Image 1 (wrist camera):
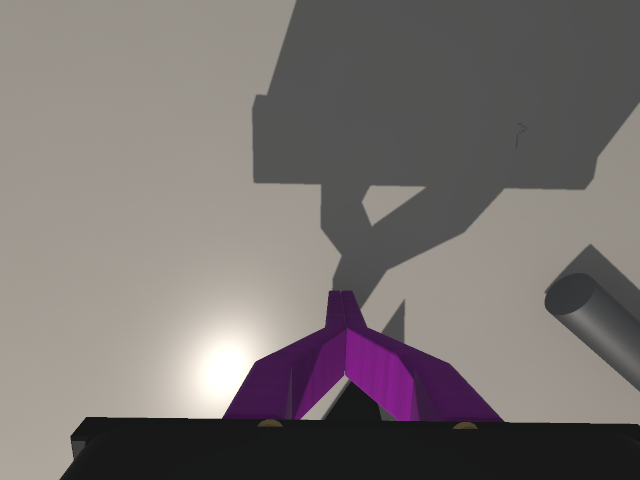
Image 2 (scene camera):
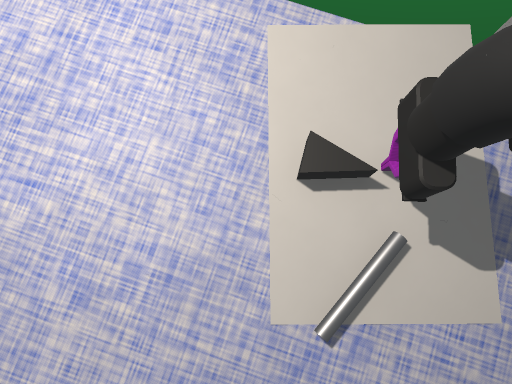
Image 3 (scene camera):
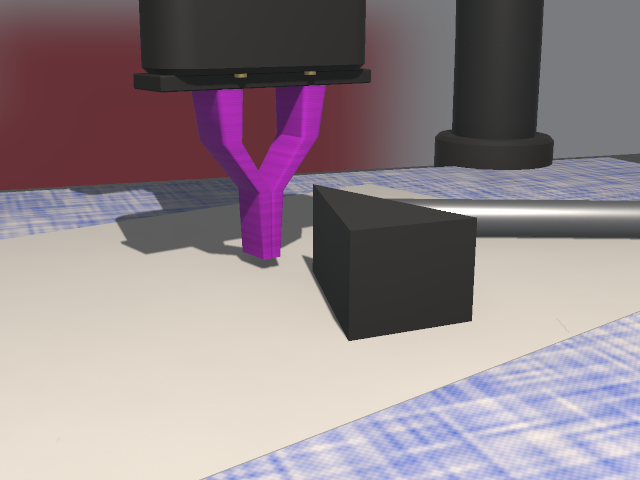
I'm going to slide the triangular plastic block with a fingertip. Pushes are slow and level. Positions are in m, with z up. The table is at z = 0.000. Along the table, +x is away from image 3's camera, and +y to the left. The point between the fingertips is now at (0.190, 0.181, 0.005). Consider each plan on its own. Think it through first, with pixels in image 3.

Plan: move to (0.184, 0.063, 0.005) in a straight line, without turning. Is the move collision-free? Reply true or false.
Path of the gripper's tip: (261, 254) to (537, 259)
Height above the table: 0.005 m to 0.005 m
After 0.019 m, a finger hits the triangular plastic block at (313, 190).
Answer: false

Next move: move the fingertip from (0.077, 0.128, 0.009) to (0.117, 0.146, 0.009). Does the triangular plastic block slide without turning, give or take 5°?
Center of mass: (375, 259)
Path: (412, 336) to (347, 296)
Looking along the push, its line passes 0.016 m left of the center of mass.
Pushing on the left turns it clockwise.
Answer: No.

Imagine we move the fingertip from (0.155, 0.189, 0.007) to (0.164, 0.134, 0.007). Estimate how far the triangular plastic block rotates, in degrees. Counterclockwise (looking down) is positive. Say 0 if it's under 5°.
Center of mass: (375, 259)
Path: (233, 271) to (374, 266)
Looking along the push, its line passes 0.031 m left of the center of mass.
Pushing on the left turns it clockwise.
Answer: -40

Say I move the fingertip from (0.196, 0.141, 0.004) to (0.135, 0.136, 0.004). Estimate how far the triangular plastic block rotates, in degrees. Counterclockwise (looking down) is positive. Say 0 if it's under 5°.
Center of mass: (375, 259)
Path: (353, 253) to (373, 295)
The line of the push goes through the center of mass.
The fingertip meets that side 52° from head-on, so it slides along it, and the force ends up right of the center of mass.
That turns it counterclockwise.
Answer: 24

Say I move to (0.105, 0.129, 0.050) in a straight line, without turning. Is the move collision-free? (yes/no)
Path of the gripper's tip: (261, 254) to (403, 186)
Height above the table: 0.005 m to 0.050 m
After 0.031 m, a finger hits the triangular plastic block at (319, 191).
Answer: no

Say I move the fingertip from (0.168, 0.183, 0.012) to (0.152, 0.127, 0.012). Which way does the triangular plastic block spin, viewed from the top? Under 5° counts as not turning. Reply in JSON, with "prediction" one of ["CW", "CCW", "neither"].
Center of mass: (375, 259)
Path: (251, 250) to (393, 261)
Looking along the push, its line passes 0.022 m left of the center of mass.
Pushing on the left turns it clockwise.
Answer: {"prediction": "CW"}

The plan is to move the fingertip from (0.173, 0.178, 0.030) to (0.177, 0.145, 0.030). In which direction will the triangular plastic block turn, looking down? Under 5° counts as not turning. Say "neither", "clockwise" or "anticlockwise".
Center of mass: (375, 259)
Path: (266, 206) to (345, 204)
Looking along the push, its line passes 0.046 m left of the center of mass.
Pushing on the left turns it clockwise.
Answer: clockwise
